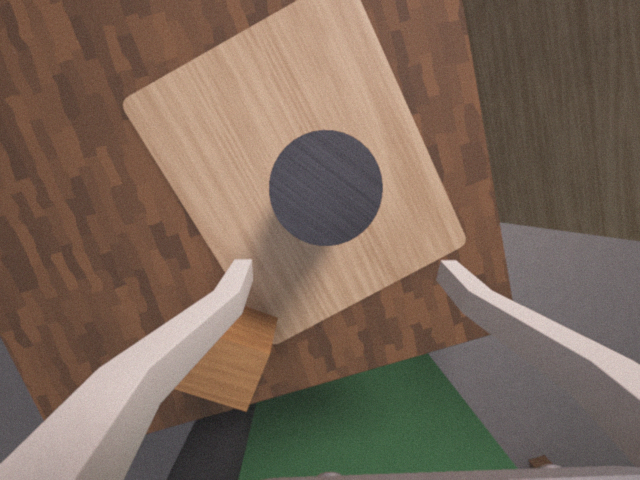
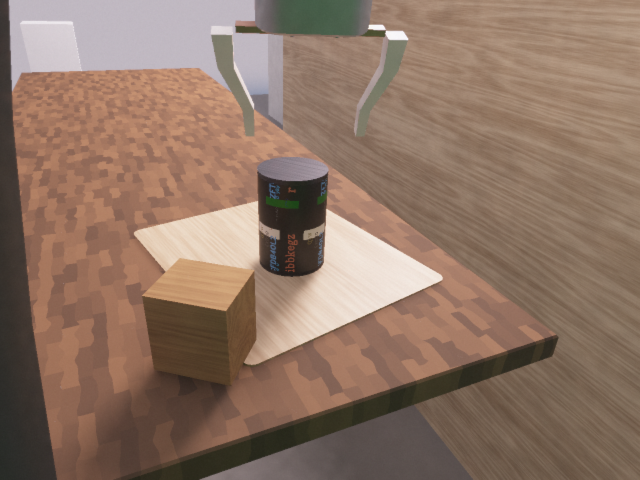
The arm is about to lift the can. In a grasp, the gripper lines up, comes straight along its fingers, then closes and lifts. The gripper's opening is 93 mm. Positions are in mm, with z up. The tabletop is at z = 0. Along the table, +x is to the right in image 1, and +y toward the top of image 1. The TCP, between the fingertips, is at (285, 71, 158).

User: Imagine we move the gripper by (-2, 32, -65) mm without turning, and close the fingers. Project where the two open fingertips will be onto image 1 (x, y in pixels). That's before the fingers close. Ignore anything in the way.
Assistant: (265, 200) and (396, 202)

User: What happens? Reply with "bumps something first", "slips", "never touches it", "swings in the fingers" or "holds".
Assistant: holds

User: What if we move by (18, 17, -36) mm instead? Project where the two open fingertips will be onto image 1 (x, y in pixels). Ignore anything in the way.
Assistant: (292, 227) and (440, 229)

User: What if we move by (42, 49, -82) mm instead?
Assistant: (326, 178) and (445, 180)
